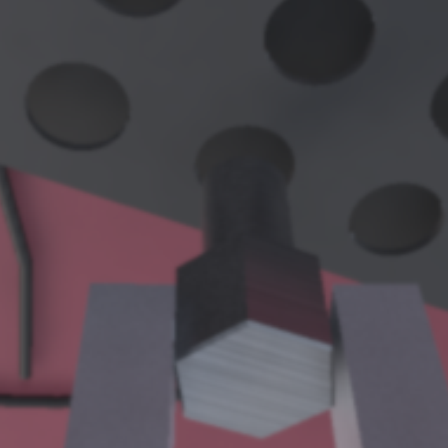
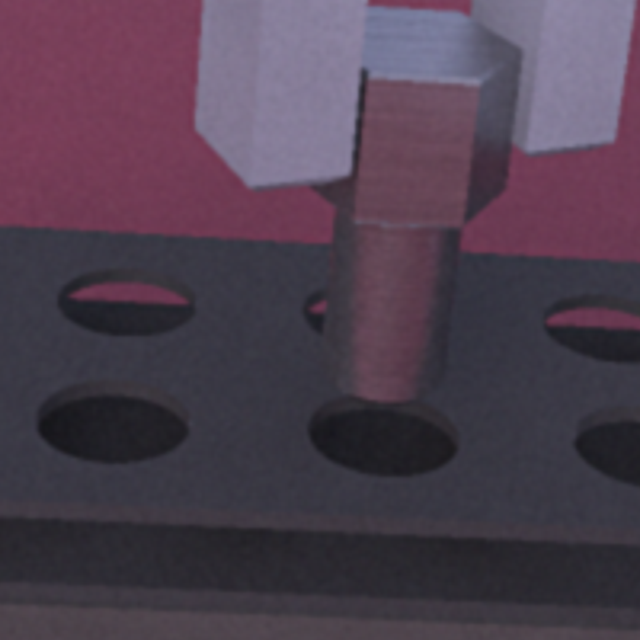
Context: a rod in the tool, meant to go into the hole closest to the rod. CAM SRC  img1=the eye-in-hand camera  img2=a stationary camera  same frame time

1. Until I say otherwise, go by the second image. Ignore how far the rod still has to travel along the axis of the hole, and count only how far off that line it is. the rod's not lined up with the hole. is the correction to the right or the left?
to the right
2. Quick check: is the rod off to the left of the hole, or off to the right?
It's off to the left.
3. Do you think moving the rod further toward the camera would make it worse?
No
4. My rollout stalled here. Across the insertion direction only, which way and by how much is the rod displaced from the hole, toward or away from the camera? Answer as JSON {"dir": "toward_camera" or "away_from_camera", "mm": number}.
{"dir": "away_from_camera", "mm": 0.8}
